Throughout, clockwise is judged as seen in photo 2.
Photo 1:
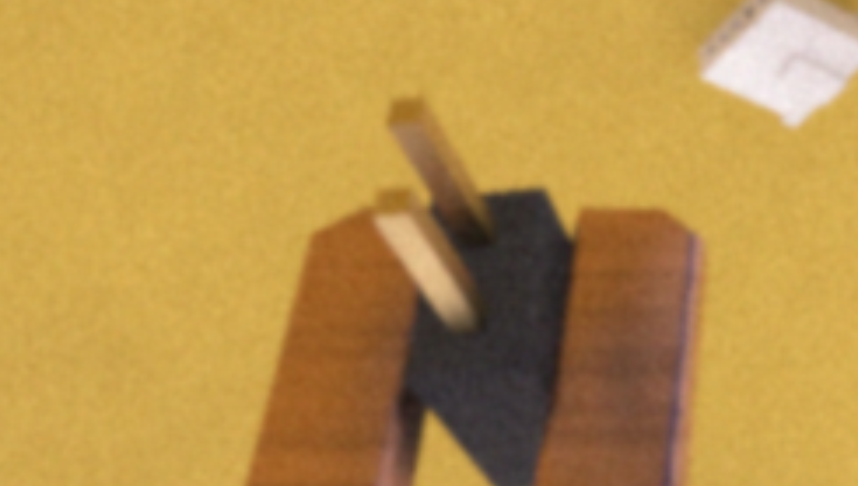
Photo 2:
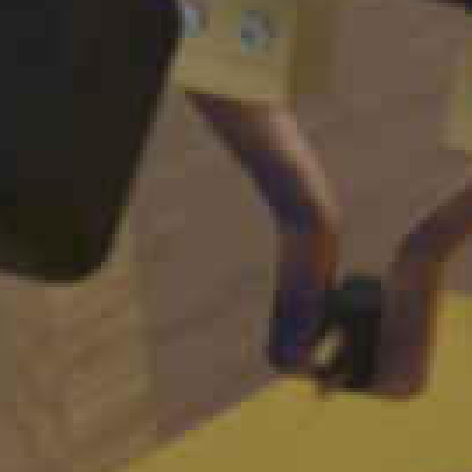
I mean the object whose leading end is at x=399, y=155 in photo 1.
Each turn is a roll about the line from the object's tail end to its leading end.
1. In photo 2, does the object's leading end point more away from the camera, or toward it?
Toward
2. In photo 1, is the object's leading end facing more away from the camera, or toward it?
Toward
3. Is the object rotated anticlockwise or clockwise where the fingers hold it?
Anticlockwise
